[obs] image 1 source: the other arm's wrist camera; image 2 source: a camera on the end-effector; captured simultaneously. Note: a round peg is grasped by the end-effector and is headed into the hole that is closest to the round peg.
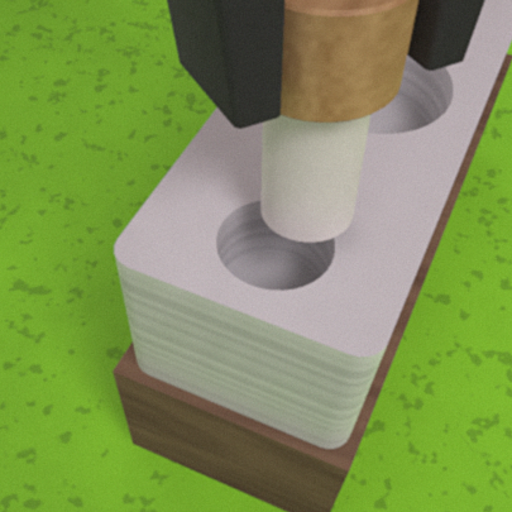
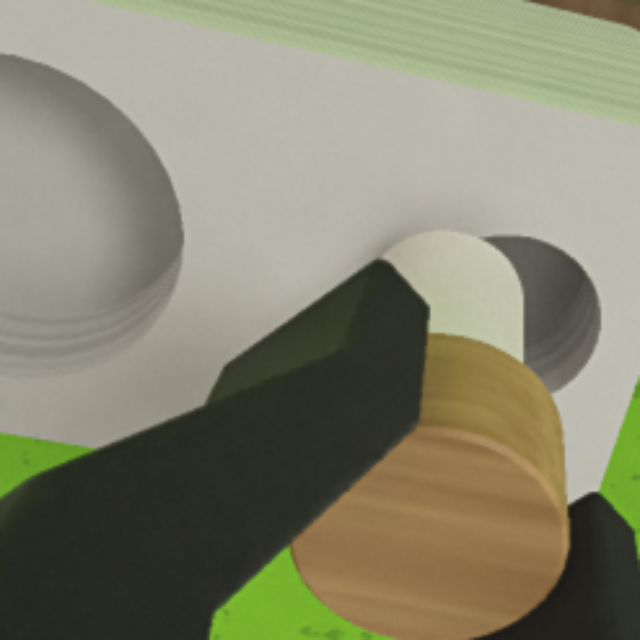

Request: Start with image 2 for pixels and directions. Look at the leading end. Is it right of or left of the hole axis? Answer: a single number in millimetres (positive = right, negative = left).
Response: -6
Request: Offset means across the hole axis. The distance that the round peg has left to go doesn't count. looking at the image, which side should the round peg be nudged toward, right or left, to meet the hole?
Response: right
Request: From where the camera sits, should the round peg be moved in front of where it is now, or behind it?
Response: behind
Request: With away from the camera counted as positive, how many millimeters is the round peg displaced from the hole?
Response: -5 mm
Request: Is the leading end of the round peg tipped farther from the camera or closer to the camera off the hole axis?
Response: closer
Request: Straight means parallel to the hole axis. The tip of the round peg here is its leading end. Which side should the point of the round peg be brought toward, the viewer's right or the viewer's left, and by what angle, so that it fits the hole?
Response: The viewer's left, 4.2°
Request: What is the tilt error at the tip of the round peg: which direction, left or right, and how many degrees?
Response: Right, 4.2°
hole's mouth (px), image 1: (275, 243)
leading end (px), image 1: (307, 209)
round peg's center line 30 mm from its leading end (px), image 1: (322, 51)
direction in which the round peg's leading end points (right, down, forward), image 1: [-0.02, 0.57, 0.82]
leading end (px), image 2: (444, 300)
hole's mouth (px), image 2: (505, 324)
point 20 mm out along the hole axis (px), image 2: (518, 417)
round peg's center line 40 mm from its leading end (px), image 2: (428, 533)
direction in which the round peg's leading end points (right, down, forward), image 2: [0.00, -0.60, 0.80]
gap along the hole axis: 3 mm
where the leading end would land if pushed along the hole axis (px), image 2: (444, 289)
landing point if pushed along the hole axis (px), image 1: (305, 220)
